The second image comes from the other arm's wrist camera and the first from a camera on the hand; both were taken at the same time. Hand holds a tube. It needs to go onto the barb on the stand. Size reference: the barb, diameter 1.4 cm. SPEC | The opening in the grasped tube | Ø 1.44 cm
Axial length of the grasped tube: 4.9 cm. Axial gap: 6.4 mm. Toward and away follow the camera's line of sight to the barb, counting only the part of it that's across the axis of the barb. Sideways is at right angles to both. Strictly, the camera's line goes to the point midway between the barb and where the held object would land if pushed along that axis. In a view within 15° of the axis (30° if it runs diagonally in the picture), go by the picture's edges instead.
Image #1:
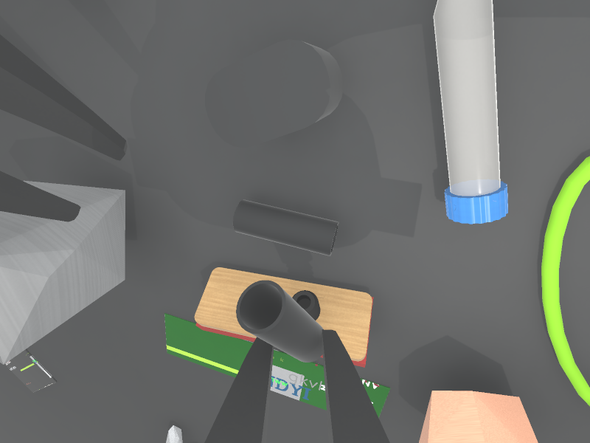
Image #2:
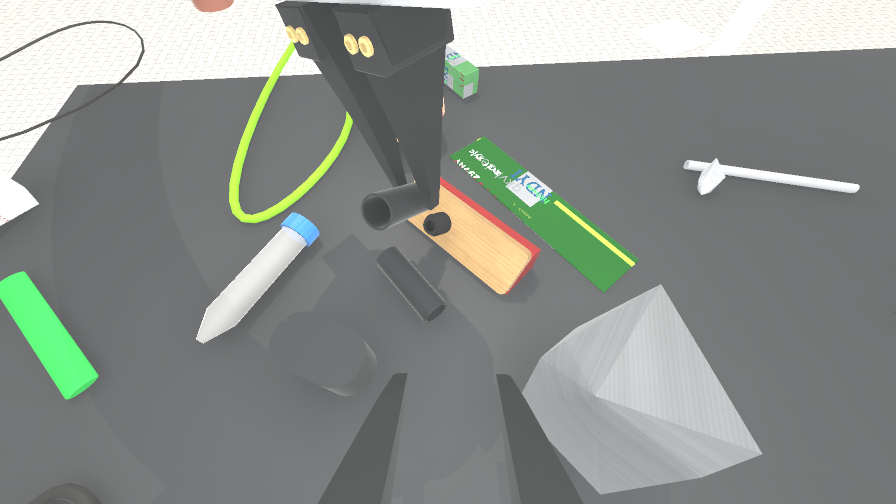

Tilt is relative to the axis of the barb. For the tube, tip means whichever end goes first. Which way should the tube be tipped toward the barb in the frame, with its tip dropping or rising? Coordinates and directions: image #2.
dropping
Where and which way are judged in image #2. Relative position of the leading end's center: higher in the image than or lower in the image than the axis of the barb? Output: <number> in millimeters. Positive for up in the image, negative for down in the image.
18
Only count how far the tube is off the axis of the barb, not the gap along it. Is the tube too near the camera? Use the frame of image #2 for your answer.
Yes
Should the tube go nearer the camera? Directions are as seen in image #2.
No
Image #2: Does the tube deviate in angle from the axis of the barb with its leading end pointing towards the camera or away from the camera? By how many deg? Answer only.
away, 9.5°
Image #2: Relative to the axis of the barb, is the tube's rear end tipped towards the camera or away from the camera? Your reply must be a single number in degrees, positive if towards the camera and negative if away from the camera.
9.5
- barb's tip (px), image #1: [303, 302]
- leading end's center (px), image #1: [308, 341]
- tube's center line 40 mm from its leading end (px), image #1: [271, 314]
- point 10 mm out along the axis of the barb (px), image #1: [300, 294]
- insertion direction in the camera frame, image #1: [0.15, 0.54, 0.83]
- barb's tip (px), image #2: [430, 226]
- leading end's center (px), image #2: [426, 194]
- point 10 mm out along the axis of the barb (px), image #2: [419, 228]
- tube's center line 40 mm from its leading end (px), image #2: [387, 208]
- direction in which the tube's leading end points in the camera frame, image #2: [0.40, -0.34, 0.85]
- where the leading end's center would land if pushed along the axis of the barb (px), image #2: [433, 193]
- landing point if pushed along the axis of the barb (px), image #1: [309, 344]
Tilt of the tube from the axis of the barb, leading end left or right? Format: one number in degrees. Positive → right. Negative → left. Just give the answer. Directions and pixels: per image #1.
10.1
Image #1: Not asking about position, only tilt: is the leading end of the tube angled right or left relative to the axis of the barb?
right
